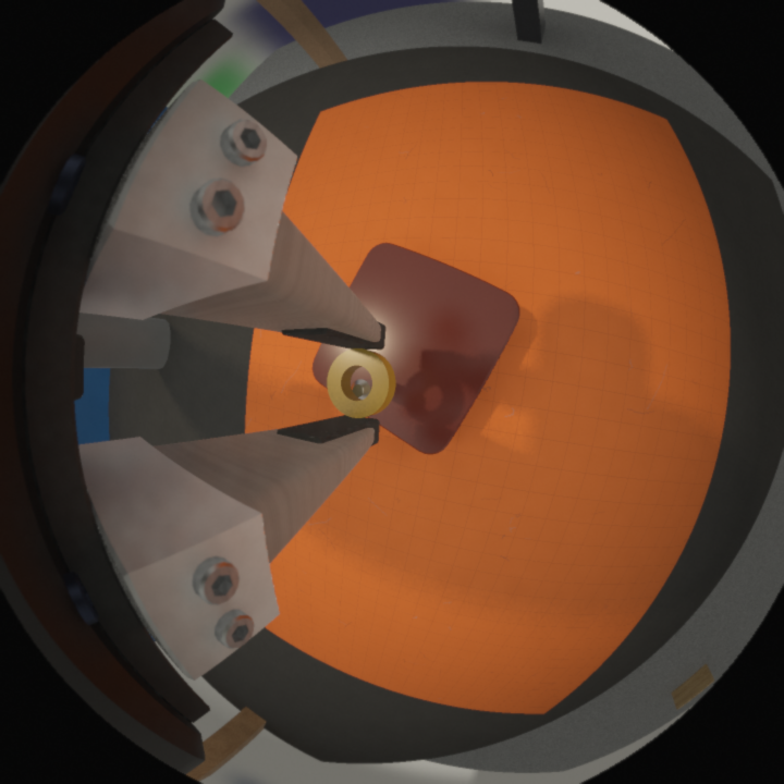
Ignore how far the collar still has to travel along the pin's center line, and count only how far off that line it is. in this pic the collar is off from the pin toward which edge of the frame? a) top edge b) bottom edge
a
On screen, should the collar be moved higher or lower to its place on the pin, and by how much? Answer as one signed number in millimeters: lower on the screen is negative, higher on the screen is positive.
-2.6 mm
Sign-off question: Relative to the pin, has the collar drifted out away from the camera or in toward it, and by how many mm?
In toward the camera, 3.6 mm
